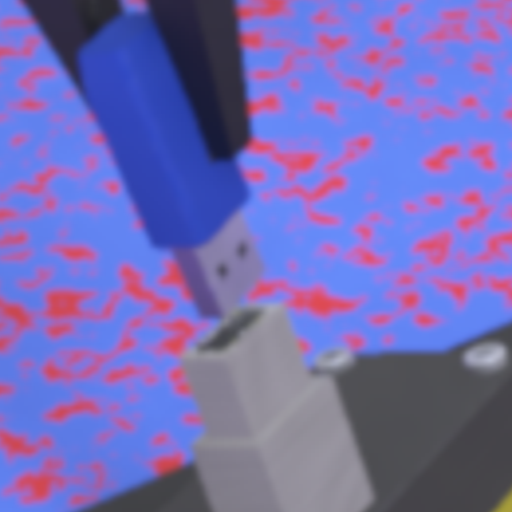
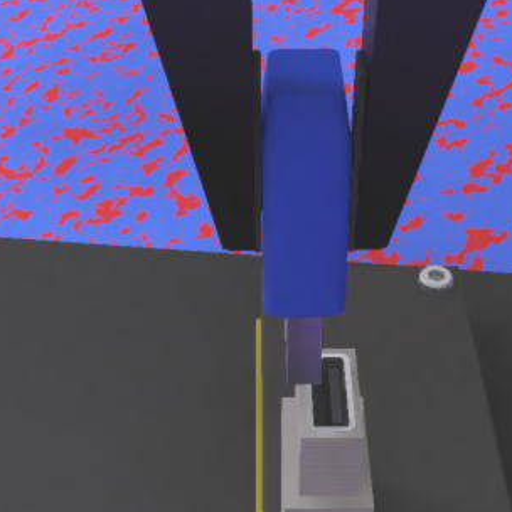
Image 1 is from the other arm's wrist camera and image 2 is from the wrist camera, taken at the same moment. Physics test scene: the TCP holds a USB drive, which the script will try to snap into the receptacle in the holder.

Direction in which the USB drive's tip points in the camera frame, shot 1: [0.38, 0.84, 0.39]
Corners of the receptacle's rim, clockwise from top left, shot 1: (194, 351), (241, 309), (268, 309), (221, 351)
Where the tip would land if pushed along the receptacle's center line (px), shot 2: (301, 384)
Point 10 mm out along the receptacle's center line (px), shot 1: (209, 267)
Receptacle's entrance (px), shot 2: (329, 391)
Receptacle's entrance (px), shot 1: (231, 330)
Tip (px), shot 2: (302, 354)
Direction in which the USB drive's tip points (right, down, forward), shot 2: [0.01, 0.82, 0.57]

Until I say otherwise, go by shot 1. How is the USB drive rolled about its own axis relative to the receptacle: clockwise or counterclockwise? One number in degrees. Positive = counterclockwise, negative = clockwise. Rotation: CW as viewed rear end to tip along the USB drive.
0
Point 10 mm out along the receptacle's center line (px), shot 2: (332, 341)

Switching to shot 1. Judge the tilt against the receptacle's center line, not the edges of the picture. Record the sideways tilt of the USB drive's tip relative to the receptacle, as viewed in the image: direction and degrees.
Right, 3°

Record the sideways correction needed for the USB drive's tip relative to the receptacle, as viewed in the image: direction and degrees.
Left, 3°
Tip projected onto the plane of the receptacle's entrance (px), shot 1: (248, 334)

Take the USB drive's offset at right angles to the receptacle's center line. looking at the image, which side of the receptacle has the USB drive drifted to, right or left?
right

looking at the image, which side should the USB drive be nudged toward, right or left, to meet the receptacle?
left

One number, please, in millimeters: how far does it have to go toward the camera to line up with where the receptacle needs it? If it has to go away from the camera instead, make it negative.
-3 mm
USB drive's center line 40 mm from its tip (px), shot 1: (125, 43)
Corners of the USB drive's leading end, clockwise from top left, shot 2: (284, 325), (316, 325), (321, 385), (286, 386)

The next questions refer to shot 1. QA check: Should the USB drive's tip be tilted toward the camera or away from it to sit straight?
The tip should be tilted 5° toward the camera.
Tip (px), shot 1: (234, 295)
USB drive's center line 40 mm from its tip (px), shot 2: (305, 85)
